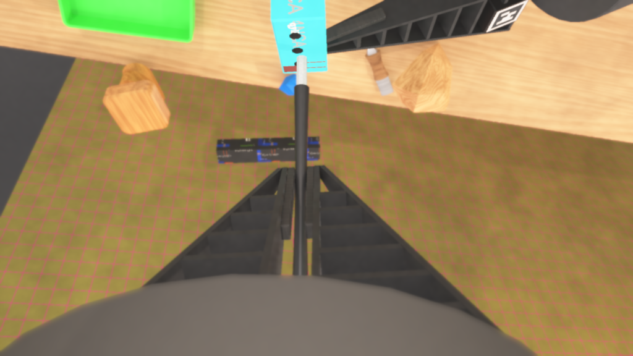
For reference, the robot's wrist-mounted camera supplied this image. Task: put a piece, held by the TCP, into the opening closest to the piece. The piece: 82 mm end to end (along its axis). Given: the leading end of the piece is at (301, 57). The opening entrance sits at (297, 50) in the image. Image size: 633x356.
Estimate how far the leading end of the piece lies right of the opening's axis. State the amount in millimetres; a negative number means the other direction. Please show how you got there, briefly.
Tip at (301, 57), opening at (297, 50)
Gap along the axis ≈ 3.1 mm
Pushed straight in, it lands at (301, 49)
Its miss has a component of 4.2 px right
Scale that way ≈ 2.83 px/mm
Offset = 4.2 / 2.83 = 1.5 mm
=> 1.5
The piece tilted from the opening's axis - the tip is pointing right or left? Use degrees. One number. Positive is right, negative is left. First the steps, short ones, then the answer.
Tip at (301, 57)
50 mm back along its center line: (300, 196)
If it were straight, that would be at (305, 196)
The difference has a component of 4.5 px left
At about 3.1 px/mm, that's 4.5 / 3.1 = 1.5 mm
Its tail end leans asin(1.5 / 50) = 2° that way, so its tip points right
=> 2
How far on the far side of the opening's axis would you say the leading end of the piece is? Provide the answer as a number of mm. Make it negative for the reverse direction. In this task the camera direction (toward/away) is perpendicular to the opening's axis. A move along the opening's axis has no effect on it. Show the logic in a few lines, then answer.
Tip at (301, 57), opening at (297, 50)
Gap along the axis ≈ 3.1 mm
Pushed straight in, it lands at (301, 49)
Its miss has a component of 0.7 px toward the camera
Scale that way ≈ 1.51 px/mm
Offset = 0.7 / 1.51 = 0.5 mm
=> -0.5
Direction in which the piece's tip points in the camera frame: [0.00, -0.96, 0.26]
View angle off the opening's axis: 59°
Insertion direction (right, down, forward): [-0.03, -0.96, 0.27]
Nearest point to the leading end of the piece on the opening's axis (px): (297, 58)
